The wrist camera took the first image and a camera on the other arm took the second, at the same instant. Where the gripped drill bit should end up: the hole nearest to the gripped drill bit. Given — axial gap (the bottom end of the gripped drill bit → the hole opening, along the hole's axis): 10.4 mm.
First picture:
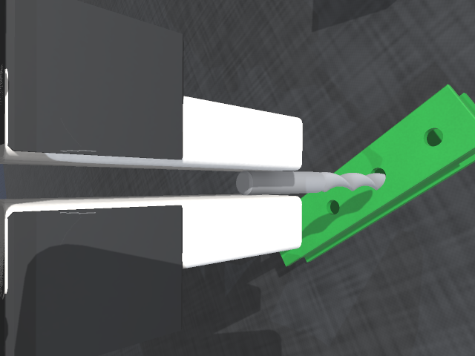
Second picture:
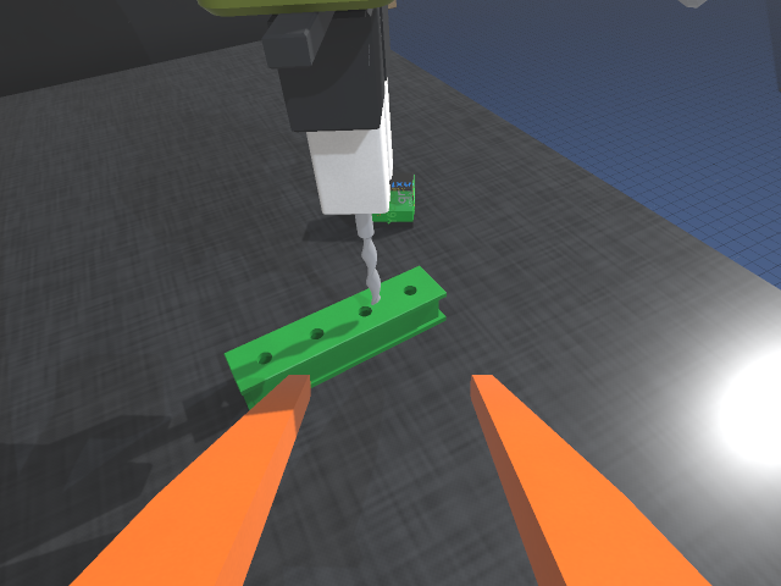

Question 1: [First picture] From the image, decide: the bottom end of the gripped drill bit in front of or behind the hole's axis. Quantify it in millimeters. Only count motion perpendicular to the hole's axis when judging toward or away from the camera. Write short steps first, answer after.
The first picture: leading end at (380, 181), hole at (377, 175)
The second picture: leading end at (375, 300), hole at (364, 311)
Let g be the gap along the axis, d the offset away from the first picture's camera, and s the offset downward in the first picture
s ≈ 2.3 mm
In the first picture it looks -1.1 mm out along the axis: 0.46 g + 0.89 d - 0.01 s = -1.1
In the second picture it looks 4.4 mm out along the axis: 0.69 g + 0.18 d - 0.7 s = 4.4
Solving: g = 10.4 mm, d = -6.6 mm
Final answer: in front, 6.6 mm
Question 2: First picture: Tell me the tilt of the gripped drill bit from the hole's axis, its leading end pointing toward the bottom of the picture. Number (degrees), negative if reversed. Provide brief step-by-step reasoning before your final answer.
Leading end at (380, 181)
50 mm back along its center line: (297, 182)
If it were straight, that would be at (299, 178)
The difference has a component of 4.0 px toward the bottom of the picture
At about 3.29 px/mm, that's 4.0 / 3.29 = 1.2 mm
Its back end leans asin(1.2 / 50) = 1° that way, so its leading end points toward the top of the picture
Final answer: -1
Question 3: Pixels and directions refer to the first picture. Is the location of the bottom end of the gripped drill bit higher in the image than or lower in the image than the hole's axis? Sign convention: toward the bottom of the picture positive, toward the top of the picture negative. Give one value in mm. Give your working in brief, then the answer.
Leading end at (380, 181), hole at (377, 175)
Gap along the axis ≈ 10.4 mm
Pushed straight in, it lands at (392, 182)
Its miss has a component of 5.4 px toward the bottom of the picture
Scale that way ≈ 2.4 px/mm
Offset = 5.4 / 2.4 = 2.3 mm
Final answer: 2.3
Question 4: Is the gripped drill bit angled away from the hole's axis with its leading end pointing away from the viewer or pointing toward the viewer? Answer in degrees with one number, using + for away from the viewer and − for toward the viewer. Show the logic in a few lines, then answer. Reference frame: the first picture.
If it were straight, the gripped drill bit would be seen about 27° from end-on
It's seen about 28° from end-on
Its back end leans 28 - 27 = 1° away from the viewer, so its leading end points toward the viewer
Final answer: -1
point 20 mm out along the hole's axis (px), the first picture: (352, 174)
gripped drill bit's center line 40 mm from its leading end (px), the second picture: (366, 234)
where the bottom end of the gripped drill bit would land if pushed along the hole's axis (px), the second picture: (377, 315)
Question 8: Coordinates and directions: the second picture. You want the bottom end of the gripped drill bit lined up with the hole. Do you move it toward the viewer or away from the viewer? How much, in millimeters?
away, 3.7 mm
